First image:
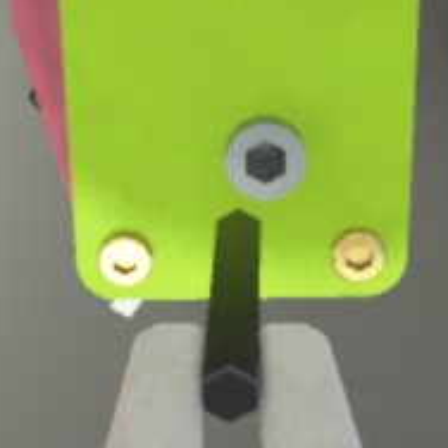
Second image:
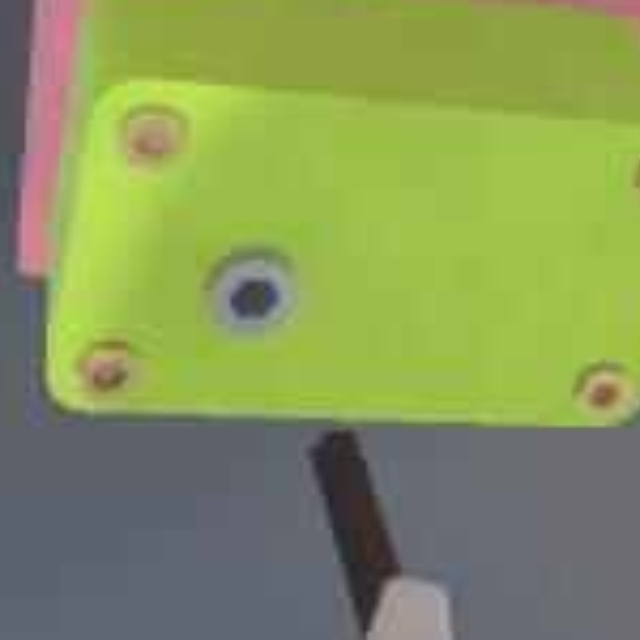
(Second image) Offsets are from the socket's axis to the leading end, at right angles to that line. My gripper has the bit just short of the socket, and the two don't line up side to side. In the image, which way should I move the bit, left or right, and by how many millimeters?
Left, 4.6 mm

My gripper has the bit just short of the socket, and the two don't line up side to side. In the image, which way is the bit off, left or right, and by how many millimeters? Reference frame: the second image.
Right, 4.6 mm

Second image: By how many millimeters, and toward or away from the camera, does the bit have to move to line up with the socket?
1.9 mm away from the camera.

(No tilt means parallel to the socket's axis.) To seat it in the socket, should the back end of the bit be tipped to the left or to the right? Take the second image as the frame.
left
